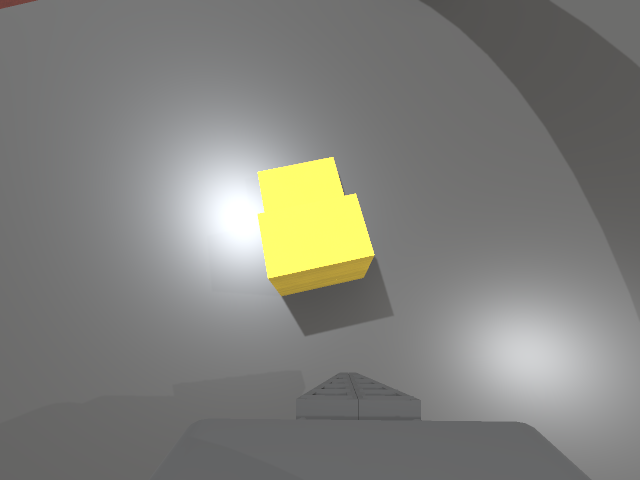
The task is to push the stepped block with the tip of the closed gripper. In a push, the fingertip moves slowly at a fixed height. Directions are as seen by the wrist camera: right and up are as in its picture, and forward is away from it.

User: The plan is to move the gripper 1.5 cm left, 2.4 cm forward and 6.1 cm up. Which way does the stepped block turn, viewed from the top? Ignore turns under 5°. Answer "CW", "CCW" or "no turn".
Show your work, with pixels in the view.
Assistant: The push goes from (348, 382) to (316, 247).
In the view, it goes mostly up.
The center of mass is at (311, 233). Projected to the push's height, it's at (310, 224).
The push's line passes through the center of mass.
Pushing up, through the center of mass, slides it with almost no turn.
Answer: no turn

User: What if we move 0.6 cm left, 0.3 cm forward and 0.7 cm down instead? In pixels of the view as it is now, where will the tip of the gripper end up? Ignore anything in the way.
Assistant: (334, 393)

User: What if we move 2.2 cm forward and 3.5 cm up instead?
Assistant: (344, 296)

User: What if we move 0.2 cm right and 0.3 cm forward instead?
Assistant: (352, 379)

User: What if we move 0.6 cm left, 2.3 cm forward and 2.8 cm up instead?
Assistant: (333, 310)
